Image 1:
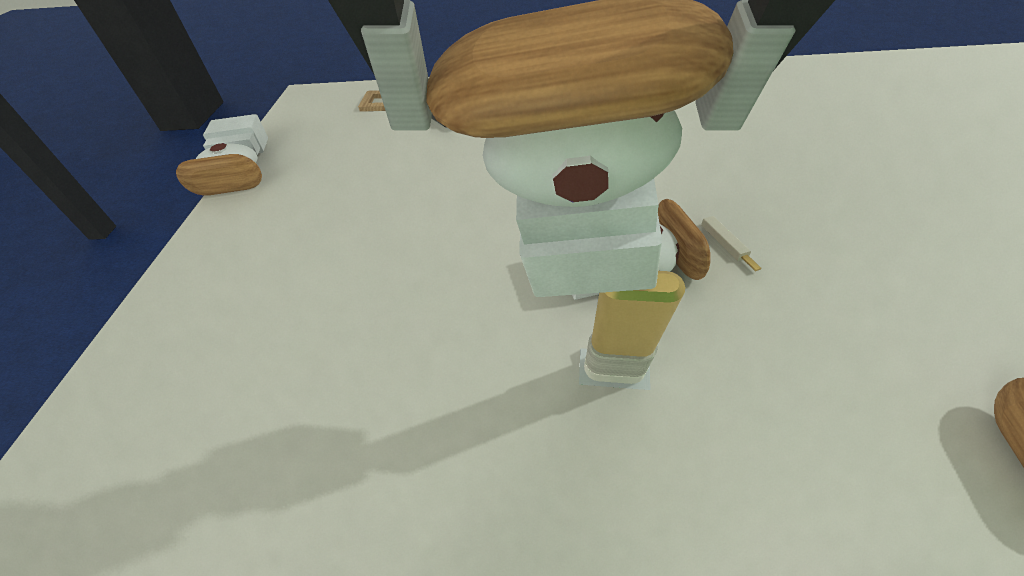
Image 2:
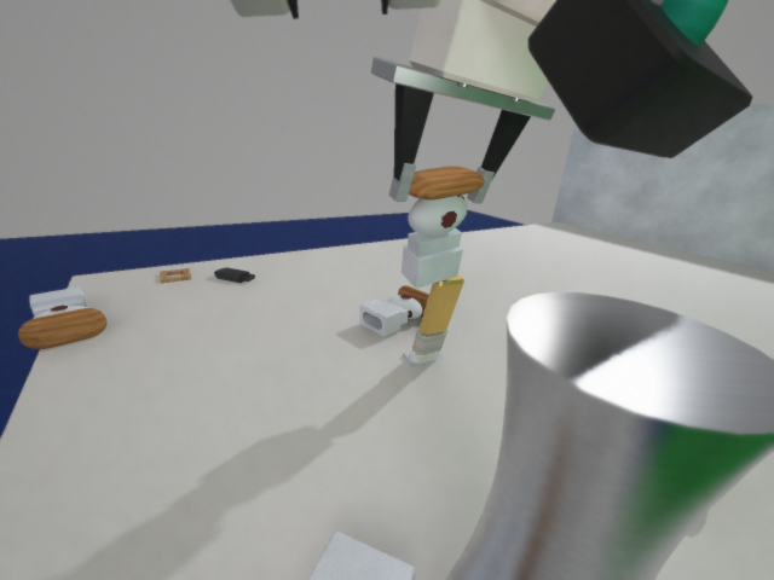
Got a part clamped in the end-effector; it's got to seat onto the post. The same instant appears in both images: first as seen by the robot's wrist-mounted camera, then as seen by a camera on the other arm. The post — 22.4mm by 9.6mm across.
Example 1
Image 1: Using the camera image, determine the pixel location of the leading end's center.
(591,262)

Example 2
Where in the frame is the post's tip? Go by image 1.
(643,281)

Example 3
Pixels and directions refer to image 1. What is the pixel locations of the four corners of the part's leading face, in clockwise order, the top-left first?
(533,239), (648,228), (657,289), (533,298)

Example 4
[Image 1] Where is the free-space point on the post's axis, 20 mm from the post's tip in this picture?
(657,240)

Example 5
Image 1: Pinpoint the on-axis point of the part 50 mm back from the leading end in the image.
(575,115)

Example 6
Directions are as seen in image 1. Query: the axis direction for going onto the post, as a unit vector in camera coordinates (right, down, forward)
[0.09, 0.47, 0.88]

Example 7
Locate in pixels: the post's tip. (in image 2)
(450,277)

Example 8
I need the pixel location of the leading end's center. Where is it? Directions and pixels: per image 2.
(429,274)

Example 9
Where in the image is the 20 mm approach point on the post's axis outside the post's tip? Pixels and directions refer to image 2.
(458,251)

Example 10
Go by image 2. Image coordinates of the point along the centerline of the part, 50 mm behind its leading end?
(440,200)

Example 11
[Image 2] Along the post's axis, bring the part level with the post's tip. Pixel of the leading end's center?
(428,276)

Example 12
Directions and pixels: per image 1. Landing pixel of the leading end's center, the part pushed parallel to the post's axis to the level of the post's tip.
(591,266)

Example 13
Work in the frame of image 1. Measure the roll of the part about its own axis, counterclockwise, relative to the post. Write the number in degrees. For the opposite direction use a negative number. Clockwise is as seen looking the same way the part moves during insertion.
5

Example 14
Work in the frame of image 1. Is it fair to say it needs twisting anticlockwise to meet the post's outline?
No

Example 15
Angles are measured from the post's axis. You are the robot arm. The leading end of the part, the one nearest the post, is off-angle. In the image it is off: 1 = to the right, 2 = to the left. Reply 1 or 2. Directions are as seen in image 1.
1

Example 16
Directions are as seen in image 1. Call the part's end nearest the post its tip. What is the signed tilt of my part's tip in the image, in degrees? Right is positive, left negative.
7°

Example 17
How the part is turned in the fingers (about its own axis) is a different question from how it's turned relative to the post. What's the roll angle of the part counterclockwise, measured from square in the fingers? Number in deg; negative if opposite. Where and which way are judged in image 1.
-1

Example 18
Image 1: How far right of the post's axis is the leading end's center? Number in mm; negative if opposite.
-15

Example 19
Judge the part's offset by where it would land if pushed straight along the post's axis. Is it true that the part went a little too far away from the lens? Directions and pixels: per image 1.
Yes
